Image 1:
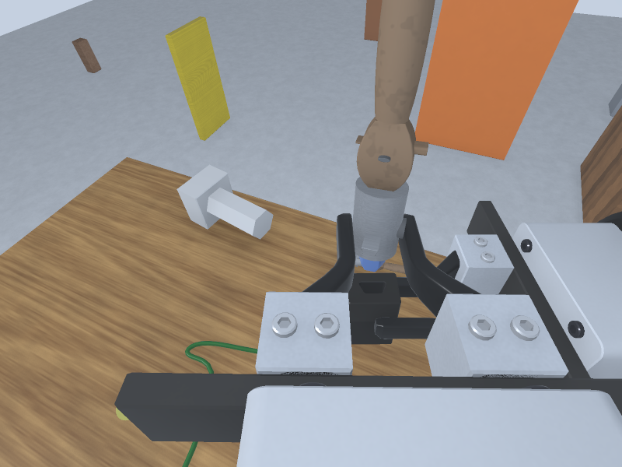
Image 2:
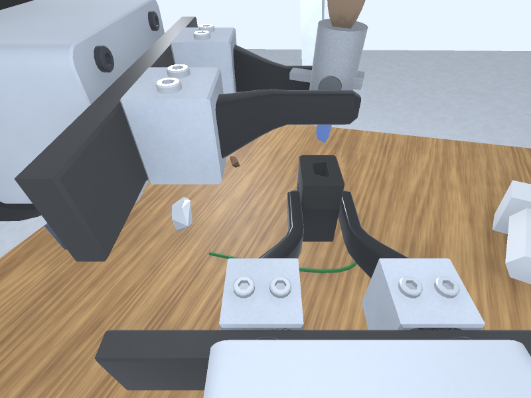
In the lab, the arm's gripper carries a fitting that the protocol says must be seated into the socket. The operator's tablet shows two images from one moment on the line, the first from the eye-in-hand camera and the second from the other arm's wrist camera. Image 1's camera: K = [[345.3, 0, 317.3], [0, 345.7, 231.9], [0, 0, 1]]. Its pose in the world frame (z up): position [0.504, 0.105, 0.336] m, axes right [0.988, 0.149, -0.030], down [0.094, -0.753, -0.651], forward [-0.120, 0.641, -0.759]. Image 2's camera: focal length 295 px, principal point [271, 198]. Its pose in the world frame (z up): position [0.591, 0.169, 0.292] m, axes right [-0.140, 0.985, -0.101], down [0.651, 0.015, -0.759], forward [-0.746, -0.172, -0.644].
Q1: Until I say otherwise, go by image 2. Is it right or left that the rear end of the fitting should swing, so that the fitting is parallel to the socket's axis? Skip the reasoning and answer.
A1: left
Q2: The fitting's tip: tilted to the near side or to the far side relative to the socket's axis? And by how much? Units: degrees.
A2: 1.1 degrees to the far side
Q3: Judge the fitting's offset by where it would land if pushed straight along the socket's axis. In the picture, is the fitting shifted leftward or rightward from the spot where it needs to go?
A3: It's shifted leftward.
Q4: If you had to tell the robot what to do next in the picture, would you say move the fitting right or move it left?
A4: I'd say move it right.
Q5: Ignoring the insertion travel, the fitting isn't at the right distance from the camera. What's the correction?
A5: Bring it closer to the camera.
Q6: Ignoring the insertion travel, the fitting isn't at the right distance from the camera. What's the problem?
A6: It's too far from the camera.
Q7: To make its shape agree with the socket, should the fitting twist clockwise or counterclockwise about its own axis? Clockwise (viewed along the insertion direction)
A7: counterclockwise
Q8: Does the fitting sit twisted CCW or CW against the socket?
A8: It sits twisted 15.7° CW.
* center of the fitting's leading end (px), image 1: [370, 268]
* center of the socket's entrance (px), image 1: [372, 287]
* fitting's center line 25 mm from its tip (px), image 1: [379, 203]
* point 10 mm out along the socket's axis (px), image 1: [375, 267]
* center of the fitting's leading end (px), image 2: [322, 137]
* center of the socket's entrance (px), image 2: [320, 168]
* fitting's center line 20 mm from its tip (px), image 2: [334, 71]
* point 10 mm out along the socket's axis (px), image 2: [324, 141]
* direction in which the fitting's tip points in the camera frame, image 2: [-0.05, 0.74, 0.67]
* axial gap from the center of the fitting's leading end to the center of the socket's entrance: 10.4 mm
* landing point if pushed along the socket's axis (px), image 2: [318, 165]
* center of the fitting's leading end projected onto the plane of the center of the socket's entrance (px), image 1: [368, 288]
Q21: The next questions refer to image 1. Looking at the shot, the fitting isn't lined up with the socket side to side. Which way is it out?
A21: Left
